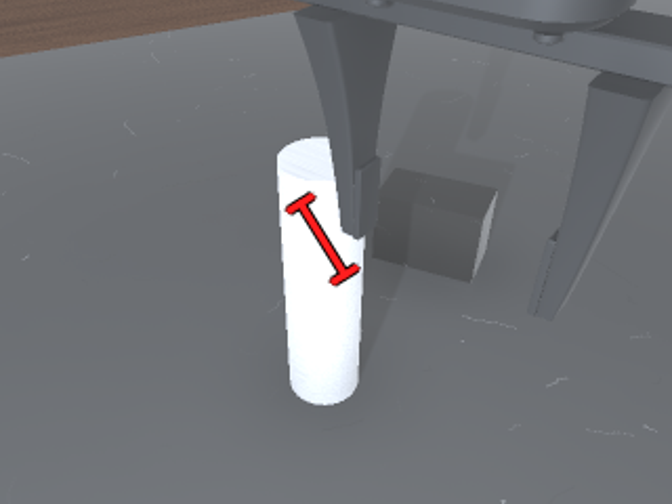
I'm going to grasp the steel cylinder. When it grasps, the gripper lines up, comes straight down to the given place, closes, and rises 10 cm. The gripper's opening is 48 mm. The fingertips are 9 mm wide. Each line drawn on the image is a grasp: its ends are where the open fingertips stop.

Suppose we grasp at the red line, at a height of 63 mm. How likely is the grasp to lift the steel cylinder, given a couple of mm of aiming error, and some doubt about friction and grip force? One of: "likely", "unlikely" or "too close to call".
unlikely
